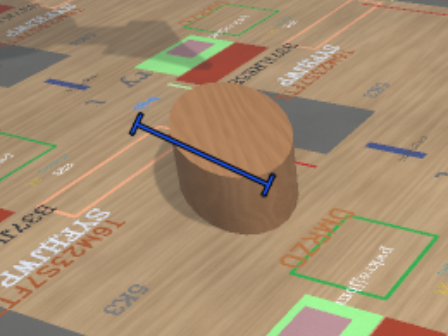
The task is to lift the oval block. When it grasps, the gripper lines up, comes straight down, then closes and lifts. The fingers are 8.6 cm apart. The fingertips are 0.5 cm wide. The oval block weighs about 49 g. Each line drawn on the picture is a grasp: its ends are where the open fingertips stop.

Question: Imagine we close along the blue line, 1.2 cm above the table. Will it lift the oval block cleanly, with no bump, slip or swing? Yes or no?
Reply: No
